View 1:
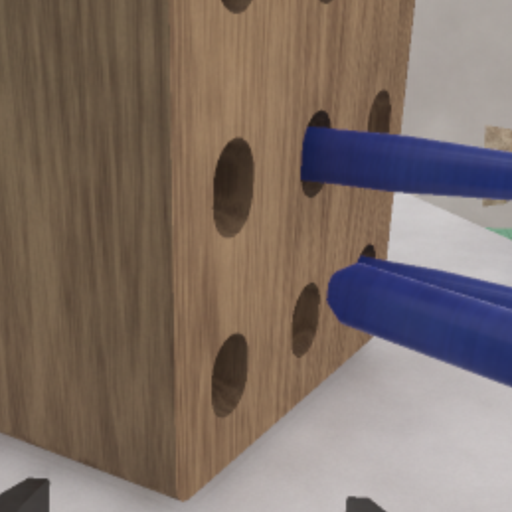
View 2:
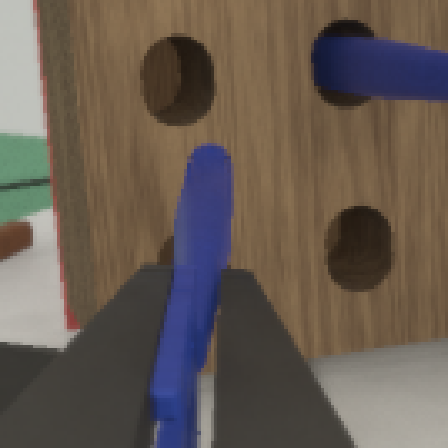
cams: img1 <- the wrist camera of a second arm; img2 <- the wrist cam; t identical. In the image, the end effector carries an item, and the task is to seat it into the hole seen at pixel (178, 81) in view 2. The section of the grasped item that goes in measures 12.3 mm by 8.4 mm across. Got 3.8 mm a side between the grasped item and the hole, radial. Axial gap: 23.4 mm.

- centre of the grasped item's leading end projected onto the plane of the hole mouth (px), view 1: (232, 267)
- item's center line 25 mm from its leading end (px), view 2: (207, 195)
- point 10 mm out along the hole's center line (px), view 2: (188, 84)

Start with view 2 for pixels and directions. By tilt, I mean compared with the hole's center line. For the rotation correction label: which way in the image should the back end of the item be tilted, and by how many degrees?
Right, 15°

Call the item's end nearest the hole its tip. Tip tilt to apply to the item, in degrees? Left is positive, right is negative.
+15°
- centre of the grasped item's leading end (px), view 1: (335, 288)

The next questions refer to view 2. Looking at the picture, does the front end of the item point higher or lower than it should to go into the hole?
higher

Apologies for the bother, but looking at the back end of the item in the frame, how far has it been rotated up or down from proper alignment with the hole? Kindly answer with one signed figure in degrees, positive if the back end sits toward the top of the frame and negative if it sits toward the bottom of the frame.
-2°
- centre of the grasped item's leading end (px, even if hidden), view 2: (210, 171)
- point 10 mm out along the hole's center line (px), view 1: (278, 195)
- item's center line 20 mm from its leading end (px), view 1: (423, 318)
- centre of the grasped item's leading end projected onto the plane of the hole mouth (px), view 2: (184, 156)
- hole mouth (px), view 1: (234, 188)

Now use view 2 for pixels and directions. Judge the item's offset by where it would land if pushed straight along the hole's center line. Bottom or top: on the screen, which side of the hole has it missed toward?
bottom

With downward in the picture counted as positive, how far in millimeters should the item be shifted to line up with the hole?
-16.4 mm
